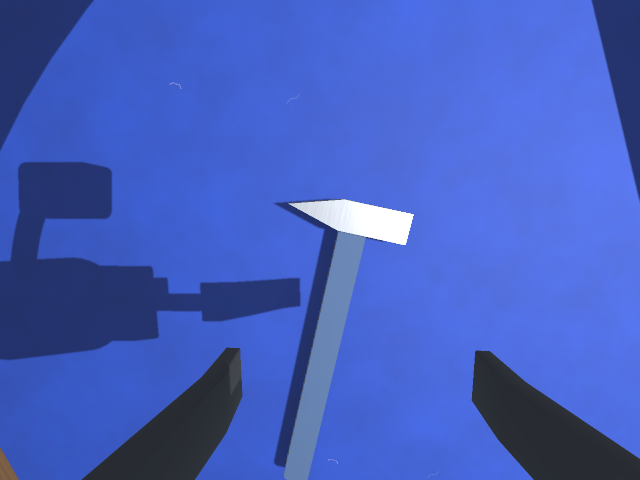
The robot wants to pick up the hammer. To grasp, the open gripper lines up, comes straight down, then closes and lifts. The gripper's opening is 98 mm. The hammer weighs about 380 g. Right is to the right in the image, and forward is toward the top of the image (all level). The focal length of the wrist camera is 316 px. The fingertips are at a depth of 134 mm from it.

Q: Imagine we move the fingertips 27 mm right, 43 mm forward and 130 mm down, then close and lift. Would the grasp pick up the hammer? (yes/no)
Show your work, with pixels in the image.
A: Open fingertips: (317, 234) and (439, 234)
Their height above the table: 9 mm
Way in: clear.
The fingers overlap it by 15 mm from their tips.
Width at the pads: 58 mm
Once gripped, the pads press on it about 15° from head-on.
Weight: about 380 g
Center of mass: (353, 239), 12 mm horizontally from the middle of where it's gripped
The pads can hold that.
Answer: yes
